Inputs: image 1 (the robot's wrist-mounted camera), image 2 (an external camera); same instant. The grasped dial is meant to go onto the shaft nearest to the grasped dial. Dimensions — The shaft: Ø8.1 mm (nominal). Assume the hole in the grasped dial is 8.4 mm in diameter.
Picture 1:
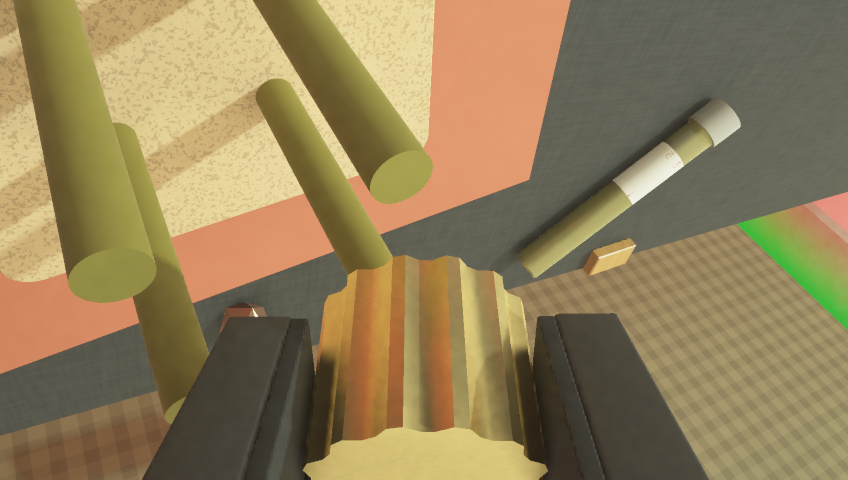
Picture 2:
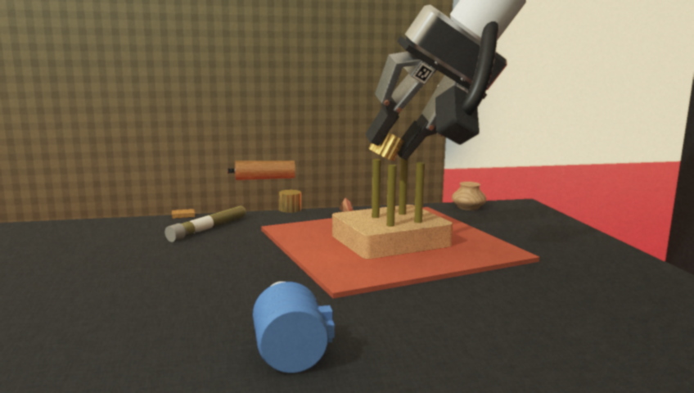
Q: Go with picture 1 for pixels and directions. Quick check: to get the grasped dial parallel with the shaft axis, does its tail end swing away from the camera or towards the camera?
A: away
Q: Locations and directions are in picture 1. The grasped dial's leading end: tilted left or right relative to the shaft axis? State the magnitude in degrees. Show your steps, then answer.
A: Leading end at [423, 323]
20 mm back along its center line: [424, 461]
If it were straight, that would be at [497, 451]
The difference has a component of 67.8 px left
At about 8.47 px/mm, that's 67.8 / 8.47 = 8.0 mm
Its tail end leans asin(8.0 / 20) = 24° that way, so its leading end points right
Answer: 24° right
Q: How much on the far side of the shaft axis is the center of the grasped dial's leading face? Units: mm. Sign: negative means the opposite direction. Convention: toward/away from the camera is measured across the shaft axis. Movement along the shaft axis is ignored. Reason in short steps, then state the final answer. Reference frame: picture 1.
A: Picture 1: leading end at [423, 323], shaft at [401, 322]
Picture 2: leading end at [381, 154], shaft at [376, 159]
Let g be the gap along the axis, d the offset away from picture 1's camera, and s the offset to the right in picture 1
s ≈ 2.7 mm
In picture 1 it looks 1.6 mm out along the axis: 0.89 g + 0.46 d - 0.01 s = 1.6
In picture 2 it looks 4.3 mm across the axis (right is positive): -0.69 d - 0.72 s = 4.3
Solving: g = 6.5 mm, d = -9.0 mm
Answer: -9.0
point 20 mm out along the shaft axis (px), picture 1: [463, 434]
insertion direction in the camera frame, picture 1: [-0.45, -0.71, 0.54]
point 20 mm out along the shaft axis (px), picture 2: [377, 140]
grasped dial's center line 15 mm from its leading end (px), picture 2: [388, 141]
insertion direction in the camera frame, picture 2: [-0.01, 0.97, 0.24]
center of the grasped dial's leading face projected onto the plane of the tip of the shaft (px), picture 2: [381, 161]
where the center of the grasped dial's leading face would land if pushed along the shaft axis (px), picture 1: [402, 287]
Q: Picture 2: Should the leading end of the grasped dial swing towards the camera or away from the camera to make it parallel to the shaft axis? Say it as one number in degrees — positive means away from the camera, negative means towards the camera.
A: 7
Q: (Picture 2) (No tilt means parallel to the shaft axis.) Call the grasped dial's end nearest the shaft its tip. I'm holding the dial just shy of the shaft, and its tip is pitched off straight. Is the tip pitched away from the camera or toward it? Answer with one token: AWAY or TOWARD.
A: TOWARD
